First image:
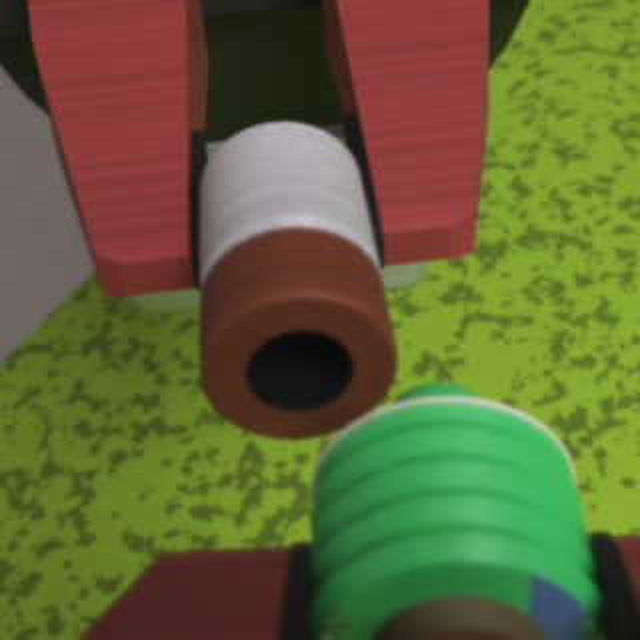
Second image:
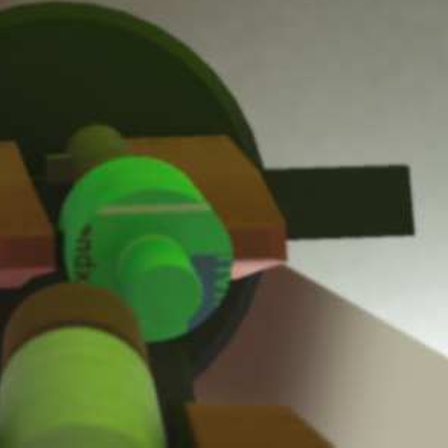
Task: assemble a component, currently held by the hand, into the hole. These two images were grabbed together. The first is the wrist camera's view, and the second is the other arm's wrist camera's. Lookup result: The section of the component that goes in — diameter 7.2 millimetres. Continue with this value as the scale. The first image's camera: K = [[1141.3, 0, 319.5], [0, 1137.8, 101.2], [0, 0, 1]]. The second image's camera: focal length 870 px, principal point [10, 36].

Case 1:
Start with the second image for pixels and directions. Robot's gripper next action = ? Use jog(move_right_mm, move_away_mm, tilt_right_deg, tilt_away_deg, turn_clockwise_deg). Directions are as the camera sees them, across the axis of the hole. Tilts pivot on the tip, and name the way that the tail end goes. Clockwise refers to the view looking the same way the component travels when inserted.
jog(-9.9, 3.2, 6, 2, 0)

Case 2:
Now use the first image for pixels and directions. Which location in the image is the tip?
[435, 417]

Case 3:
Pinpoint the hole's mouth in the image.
[299, 372]

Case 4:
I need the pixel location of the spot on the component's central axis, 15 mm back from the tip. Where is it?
[453, 604]

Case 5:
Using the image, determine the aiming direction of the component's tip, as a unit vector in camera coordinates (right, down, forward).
[0.02, -0.51, 0.86]

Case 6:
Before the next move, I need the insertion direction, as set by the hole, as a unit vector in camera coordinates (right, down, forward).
[-0.09, -0.49, 0.87]

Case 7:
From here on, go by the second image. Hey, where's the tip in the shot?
[167, 296]

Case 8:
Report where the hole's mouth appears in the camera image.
[73, 346]

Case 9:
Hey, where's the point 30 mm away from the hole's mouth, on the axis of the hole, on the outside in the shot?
[66, 226]

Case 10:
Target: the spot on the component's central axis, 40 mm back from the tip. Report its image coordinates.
[99, 162]

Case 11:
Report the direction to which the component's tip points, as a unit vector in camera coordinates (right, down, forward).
[0.07, 0.19, -0.98]

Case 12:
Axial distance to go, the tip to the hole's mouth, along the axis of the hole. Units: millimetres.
1.1 mm

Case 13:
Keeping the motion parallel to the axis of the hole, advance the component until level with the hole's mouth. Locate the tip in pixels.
[168, 302]

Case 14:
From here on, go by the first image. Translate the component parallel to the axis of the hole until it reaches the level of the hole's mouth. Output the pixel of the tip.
[433, 406]

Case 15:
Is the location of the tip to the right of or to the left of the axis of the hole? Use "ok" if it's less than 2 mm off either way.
Right
